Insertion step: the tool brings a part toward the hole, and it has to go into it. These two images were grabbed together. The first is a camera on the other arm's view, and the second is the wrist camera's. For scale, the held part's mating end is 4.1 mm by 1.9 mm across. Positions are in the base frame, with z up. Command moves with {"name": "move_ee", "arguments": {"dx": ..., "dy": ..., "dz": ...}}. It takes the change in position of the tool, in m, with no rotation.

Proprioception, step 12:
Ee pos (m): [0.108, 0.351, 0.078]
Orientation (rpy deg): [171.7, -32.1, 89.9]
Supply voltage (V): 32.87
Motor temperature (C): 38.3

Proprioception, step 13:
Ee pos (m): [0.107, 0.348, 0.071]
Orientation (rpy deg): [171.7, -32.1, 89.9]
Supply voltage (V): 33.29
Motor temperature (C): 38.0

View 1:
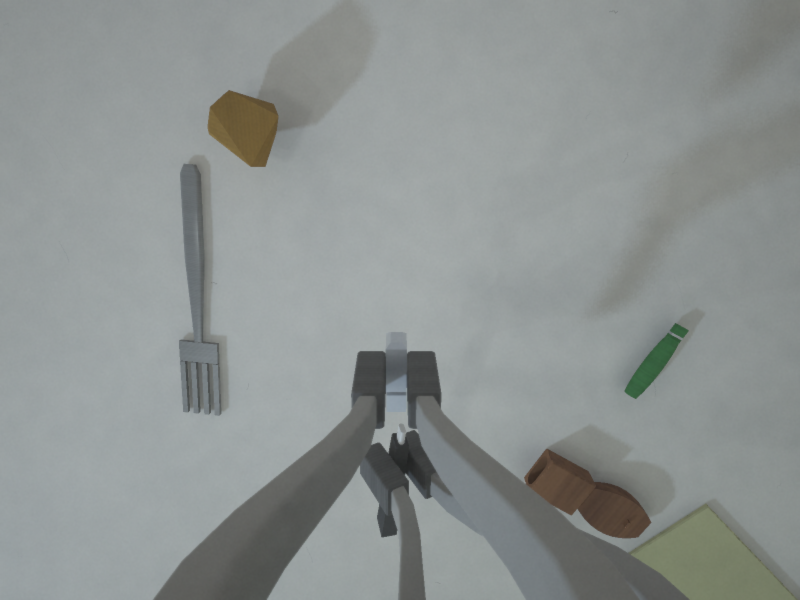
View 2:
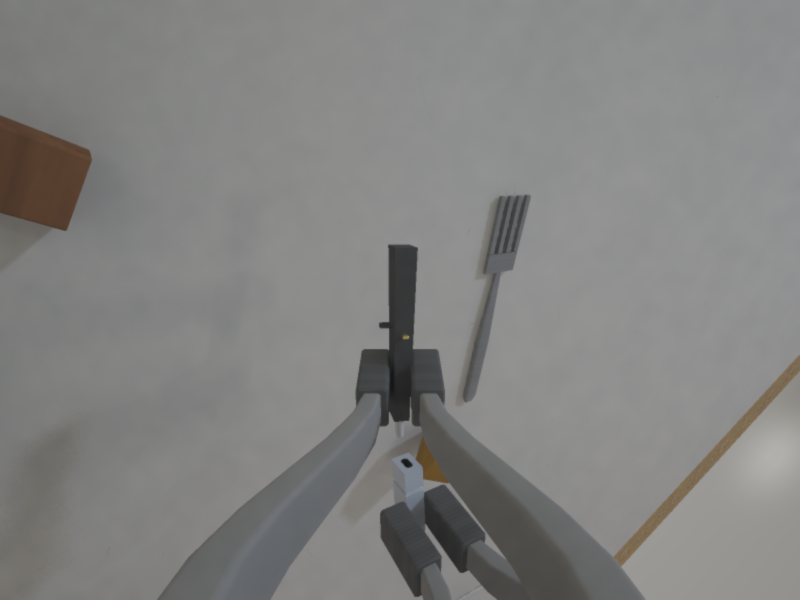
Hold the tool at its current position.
{"name": "move_ee", "arguments": {"dx": 0.000, "dy": 0.000, "dz": 0.000}}
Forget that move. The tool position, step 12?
[0.108, 0.351, 0.078]
